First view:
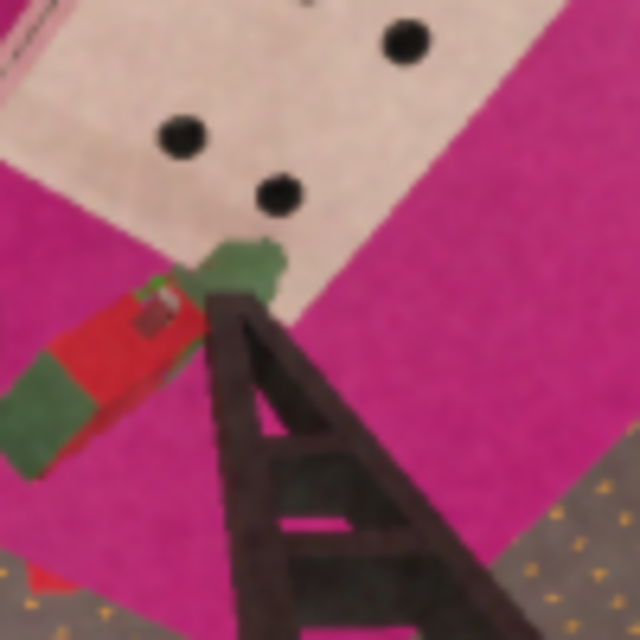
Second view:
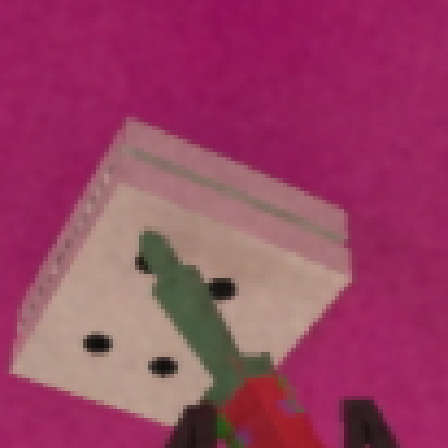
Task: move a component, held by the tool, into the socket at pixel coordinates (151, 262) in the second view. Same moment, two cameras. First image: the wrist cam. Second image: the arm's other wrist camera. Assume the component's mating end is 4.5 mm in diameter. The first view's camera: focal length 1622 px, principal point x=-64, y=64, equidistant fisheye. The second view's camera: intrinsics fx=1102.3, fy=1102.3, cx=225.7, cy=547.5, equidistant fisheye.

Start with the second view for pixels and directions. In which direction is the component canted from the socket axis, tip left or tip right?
left
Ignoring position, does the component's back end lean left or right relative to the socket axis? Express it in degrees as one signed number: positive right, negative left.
+29.5
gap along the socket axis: 0.7 mm
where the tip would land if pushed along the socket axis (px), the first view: x=273, y=250
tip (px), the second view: x=145, y=233
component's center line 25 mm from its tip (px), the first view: x=182, y=318
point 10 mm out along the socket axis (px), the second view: x=147, y=307
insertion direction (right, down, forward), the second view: [0.00, -0.84, 0.55]
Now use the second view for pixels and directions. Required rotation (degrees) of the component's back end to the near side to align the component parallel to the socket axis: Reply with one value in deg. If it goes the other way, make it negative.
+11.8
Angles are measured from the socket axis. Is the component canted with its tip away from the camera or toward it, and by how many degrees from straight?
Tip toward the camera, 11.8°
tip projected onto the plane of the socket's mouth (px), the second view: x=146, y=230
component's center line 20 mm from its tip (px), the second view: x=207, y=335
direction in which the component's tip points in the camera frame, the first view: [0.52, -0.13, 0.85]
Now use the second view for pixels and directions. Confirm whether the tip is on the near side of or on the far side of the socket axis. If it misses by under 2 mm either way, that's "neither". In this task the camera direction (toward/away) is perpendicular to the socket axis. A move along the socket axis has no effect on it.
near side
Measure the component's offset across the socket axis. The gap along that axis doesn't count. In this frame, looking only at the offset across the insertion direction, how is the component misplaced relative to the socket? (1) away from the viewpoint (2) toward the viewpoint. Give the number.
2
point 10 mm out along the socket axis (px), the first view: x=291, y=248
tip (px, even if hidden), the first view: x=274, y=253
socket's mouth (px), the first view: x=280, y=196
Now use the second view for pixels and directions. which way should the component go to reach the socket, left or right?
right
